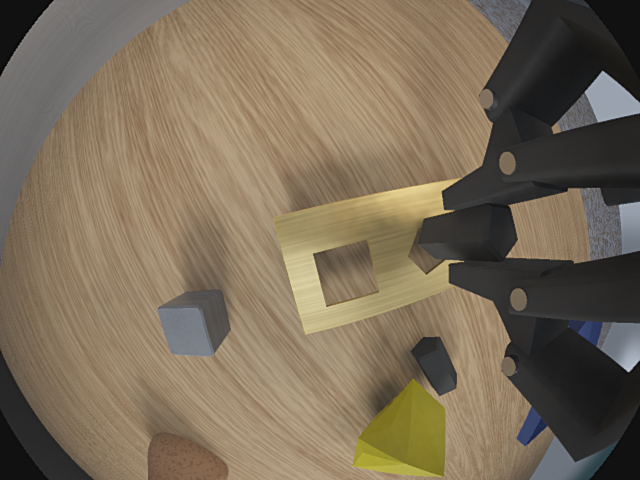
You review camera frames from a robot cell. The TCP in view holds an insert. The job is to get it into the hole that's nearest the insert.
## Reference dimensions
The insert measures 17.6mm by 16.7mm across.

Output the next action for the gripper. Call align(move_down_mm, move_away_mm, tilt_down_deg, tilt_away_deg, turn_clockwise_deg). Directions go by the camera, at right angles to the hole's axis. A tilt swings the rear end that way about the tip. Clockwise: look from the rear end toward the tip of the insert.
align(5.7, -1.0, 5, 1, 5)
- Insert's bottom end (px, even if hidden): (433, 236)
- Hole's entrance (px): (429, 249)
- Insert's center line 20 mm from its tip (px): (463, 234)
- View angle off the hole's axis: 32°
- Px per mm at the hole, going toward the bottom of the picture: 2.4
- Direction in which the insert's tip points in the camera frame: [-0.06, 0.02, 1.00]
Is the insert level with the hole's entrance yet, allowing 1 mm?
Yes
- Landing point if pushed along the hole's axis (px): (432, 236)
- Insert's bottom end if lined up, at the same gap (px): (430, 250)
